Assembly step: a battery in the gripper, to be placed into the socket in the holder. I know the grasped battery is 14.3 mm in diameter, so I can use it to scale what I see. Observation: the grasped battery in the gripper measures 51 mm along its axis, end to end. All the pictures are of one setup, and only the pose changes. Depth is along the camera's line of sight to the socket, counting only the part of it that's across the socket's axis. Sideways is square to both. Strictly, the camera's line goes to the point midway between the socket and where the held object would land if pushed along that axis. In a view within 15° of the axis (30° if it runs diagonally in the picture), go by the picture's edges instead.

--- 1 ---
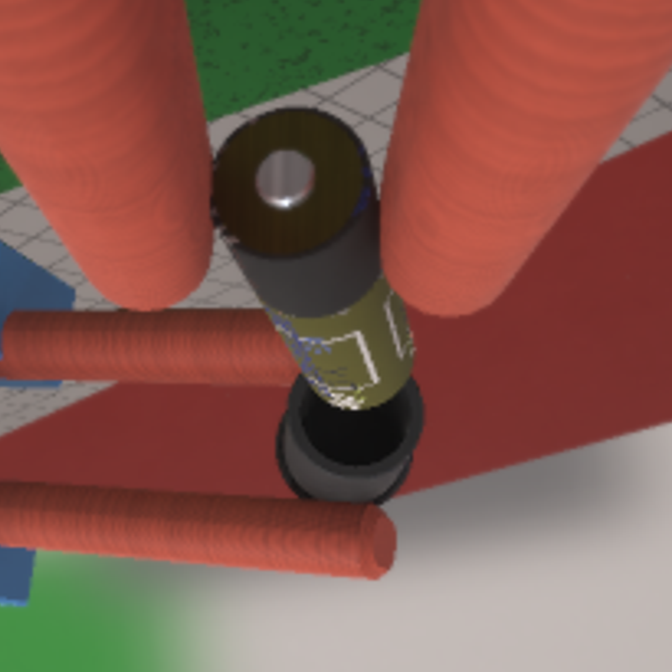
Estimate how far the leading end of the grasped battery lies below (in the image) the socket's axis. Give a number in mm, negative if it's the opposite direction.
-0.1
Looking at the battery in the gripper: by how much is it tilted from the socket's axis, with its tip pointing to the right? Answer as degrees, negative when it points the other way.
+11.7
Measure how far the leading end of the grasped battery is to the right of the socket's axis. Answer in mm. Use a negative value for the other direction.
-2.0
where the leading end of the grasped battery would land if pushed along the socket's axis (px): [342, 411]
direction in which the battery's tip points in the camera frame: [0.20, 0.20, 0.96]

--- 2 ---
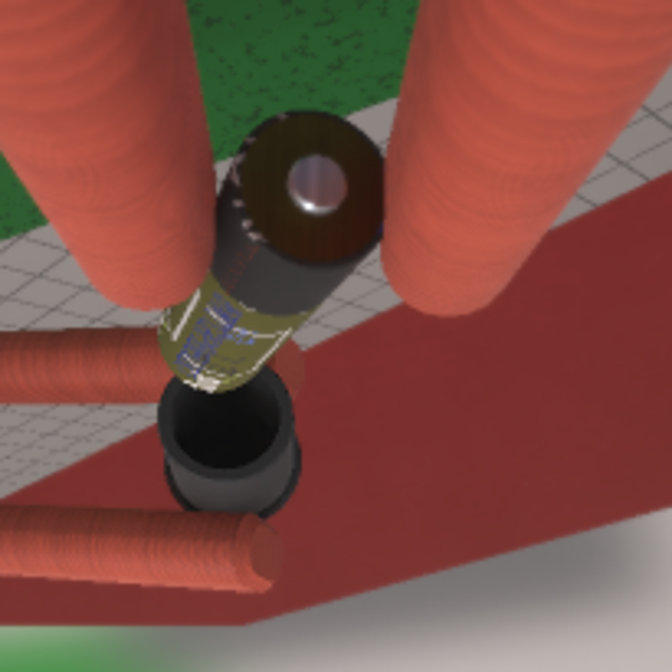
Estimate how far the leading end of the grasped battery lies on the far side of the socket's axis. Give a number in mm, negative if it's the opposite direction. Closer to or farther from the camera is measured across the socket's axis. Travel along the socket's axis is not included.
+0.7
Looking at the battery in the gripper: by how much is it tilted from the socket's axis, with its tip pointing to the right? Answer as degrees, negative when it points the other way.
-12.1
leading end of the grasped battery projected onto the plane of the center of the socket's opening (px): [225, 411]
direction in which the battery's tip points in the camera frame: [-0.22, 0.14, 0.97]

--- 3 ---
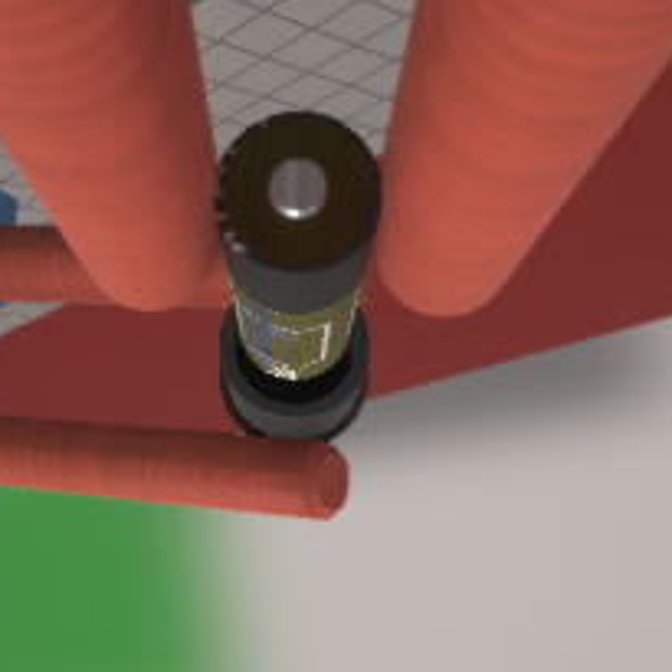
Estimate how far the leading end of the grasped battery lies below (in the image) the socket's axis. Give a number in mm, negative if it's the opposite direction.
0.0
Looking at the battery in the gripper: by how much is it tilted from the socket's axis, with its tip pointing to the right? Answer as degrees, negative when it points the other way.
0.0
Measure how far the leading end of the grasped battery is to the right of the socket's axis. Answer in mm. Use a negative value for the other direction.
0.0
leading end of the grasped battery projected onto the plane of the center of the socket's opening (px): [294, 344]
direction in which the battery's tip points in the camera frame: [0.02, 0.10, 0.99]

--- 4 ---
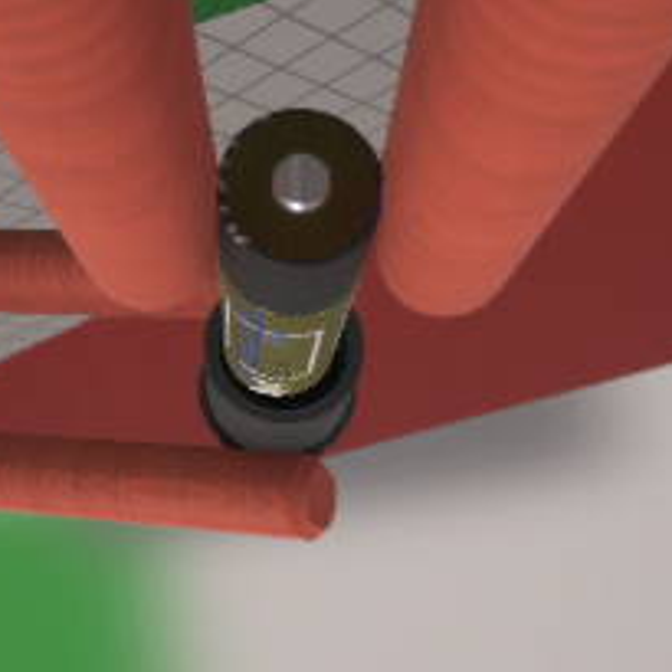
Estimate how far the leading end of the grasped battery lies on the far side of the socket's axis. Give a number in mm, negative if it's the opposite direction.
-0.1
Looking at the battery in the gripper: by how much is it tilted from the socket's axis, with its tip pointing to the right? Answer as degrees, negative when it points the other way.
-0.3
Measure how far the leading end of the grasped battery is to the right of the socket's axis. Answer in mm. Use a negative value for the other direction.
-0.7
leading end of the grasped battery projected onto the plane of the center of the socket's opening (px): [278, 346]
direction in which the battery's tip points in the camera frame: [-0.03, 0.16, 0.99]

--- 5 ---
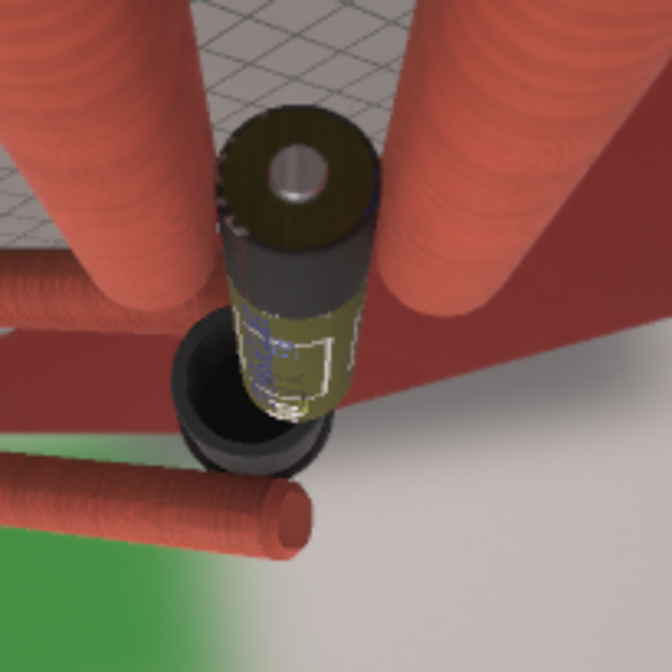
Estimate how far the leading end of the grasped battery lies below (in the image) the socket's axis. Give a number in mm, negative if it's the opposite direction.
-0.7
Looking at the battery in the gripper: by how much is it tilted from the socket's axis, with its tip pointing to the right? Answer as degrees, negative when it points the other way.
+0.3
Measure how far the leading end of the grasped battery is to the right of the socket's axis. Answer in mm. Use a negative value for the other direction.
+6.3
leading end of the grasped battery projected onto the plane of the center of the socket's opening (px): [297, 374]
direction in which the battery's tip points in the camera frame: [0.03, 0.24, 0.97]

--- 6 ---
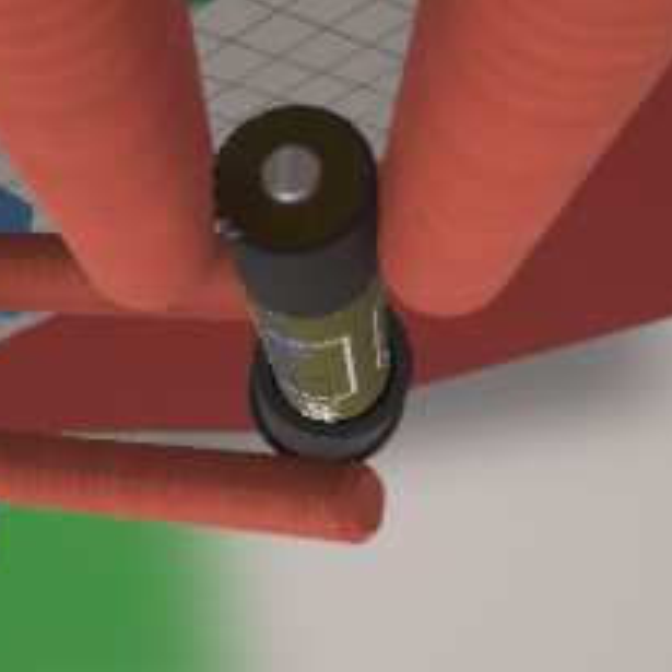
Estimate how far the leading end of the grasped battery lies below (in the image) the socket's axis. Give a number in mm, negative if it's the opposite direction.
+1.7
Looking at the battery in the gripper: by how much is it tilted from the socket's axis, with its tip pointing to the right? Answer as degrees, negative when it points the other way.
+6.0
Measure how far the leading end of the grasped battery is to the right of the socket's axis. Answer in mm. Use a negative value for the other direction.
-0.3
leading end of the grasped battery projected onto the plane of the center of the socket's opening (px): [330, 374]
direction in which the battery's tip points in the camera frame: [0.13, 0.24, 0.96]

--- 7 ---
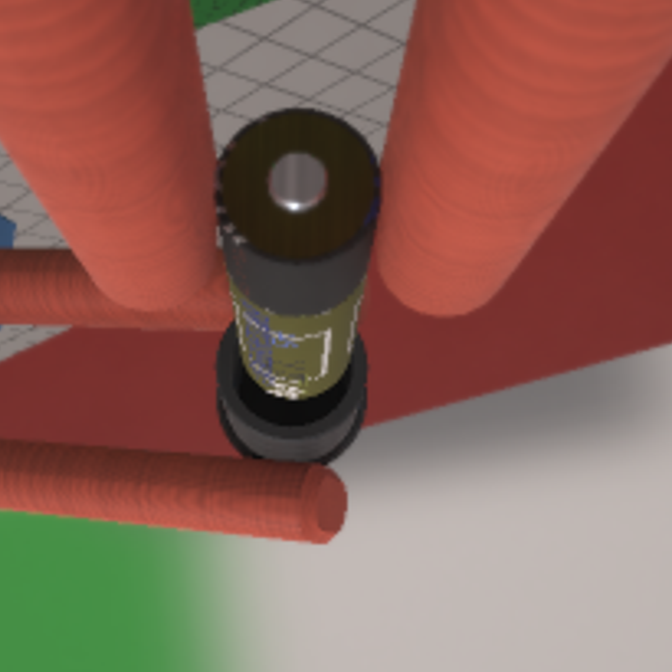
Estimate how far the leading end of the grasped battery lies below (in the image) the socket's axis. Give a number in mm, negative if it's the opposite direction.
-0.4
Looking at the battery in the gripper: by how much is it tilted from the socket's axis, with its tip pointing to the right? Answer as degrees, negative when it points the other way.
+0.1
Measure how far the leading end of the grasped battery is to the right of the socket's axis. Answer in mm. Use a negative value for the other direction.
+0.6
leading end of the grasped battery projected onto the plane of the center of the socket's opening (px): [295, 363]
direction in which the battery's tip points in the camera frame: [0.02, 0.17, 0.99]

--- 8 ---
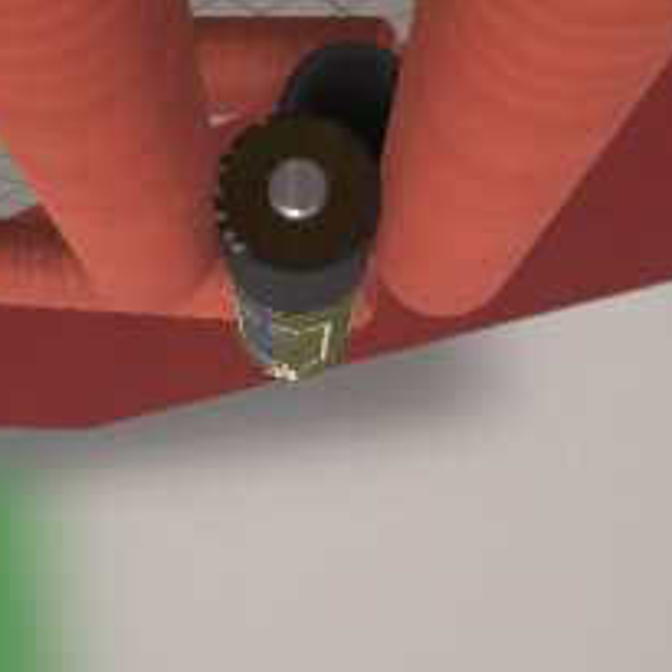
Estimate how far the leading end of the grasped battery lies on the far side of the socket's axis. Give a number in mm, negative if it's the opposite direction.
-29.8
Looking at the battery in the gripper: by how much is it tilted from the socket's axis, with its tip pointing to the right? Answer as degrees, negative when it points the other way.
+7.5
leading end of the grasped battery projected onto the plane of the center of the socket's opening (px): [293, 327]
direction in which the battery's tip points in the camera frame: [0.02, 0.10, 0.99]
